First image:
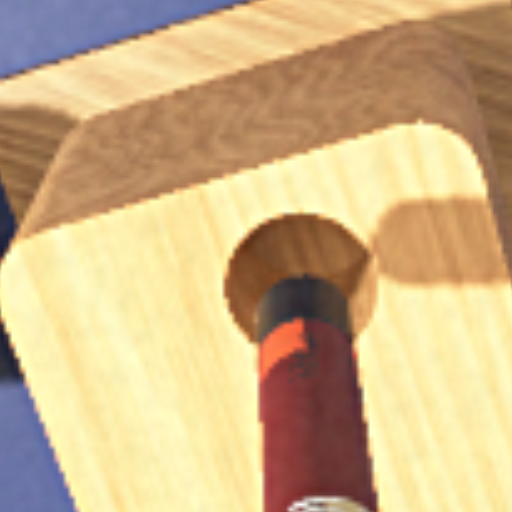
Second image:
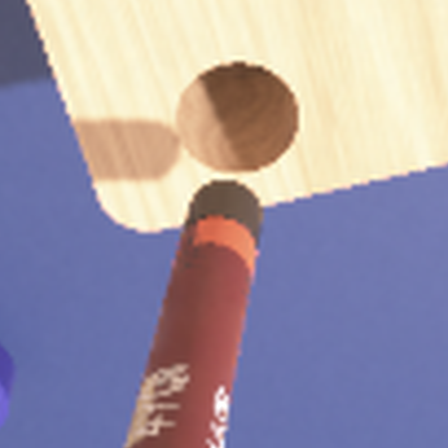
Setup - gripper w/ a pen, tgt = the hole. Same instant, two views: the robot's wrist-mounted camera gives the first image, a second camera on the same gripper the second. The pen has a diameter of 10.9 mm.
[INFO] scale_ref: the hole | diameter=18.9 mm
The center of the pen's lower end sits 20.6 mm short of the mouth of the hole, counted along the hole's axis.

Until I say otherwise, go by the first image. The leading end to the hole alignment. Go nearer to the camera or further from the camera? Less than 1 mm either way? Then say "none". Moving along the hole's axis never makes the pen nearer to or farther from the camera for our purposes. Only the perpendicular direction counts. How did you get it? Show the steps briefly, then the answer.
The first image: leading end at [302, 316], hole at [301, 288]
The second image: leading end at [226, 210], hole at [237, 119]
Let g be the gap along the axis, d the offset away from the first image's camera, and s the offset to the right in the first image
s ≈ 0.5 mm
In the first image it looks 3.1 mm out along the axis: 0.32 g + 0.95 d = 3.1
In the second image it looks 12.9 mm out along the axis: 0.47 g - 0.88 d - 0.1 s = 12.9
Solving: g = 20.6 mm, d = -3.7 mm
Final answer: further
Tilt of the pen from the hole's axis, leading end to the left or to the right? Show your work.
Leading end at [302, 316]
30 mm back along its center line: [314, 438]
If it were straight, that would be at [291, 417]
The difference has a component of 25.0 px to the right
At about 9.92 px/mm, that's 25.0 / 9.92 = 2.5 mm
Its tail end leans asin(2.5 / 30) = 5° that way, so its leading end points to the left
Final answer: left
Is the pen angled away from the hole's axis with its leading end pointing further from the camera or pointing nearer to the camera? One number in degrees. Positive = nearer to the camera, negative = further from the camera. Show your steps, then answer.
Leading end at [302, 316]
30 mm back along its center line: [314, 438]
If it were straight, that would be at [291, 417]
The difference has a component of 19.8 px further from the camera
At about 9.24 px/mm, that's 19.8 / 9.24 = 2.1 mm
Its tail end leans asin(2.1 / 30) = 4° that way, so its leading end points nearer to the camera
Final answer: 4
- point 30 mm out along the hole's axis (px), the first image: [291, 377]
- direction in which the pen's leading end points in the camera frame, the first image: [-0.04, -0.55, 0.83]
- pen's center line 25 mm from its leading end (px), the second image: [207, 295]
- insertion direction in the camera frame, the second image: [0.10, -0.66, 0.74]
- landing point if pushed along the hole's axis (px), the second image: [229, 140]
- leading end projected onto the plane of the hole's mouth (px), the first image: [309, 259]
